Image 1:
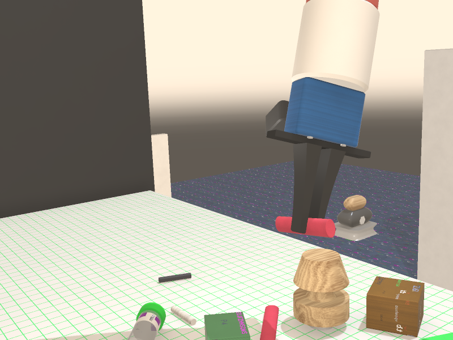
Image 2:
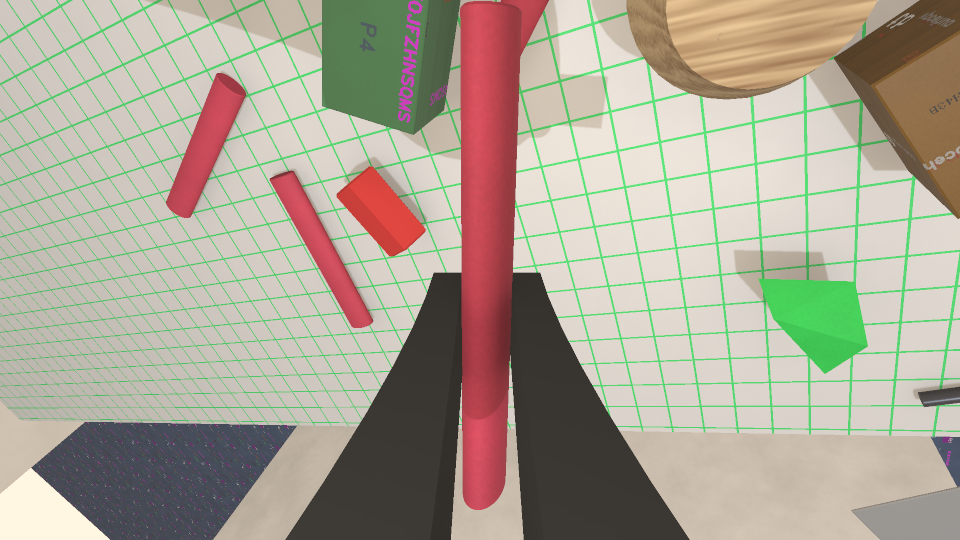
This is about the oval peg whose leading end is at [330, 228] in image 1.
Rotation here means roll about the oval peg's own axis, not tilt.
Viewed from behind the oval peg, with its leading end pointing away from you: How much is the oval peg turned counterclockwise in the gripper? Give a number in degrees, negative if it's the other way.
-16
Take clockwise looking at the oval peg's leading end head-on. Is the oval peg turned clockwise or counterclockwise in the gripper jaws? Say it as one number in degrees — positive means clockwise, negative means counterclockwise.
-16
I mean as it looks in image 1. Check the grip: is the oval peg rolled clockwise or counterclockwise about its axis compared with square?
Counterclockwise
